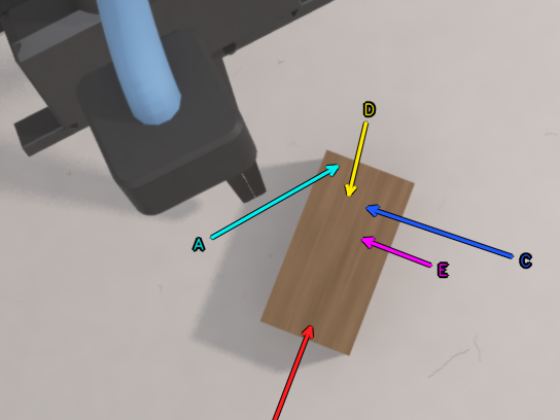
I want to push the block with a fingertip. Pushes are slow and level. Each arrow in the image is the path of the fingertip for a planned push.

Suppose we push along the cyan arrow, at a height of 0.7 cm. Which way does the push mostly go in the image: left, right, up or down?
right

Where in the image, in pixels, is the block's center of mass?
(337, 253)

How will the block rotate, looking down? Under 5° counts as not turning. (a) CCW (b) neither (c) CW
c
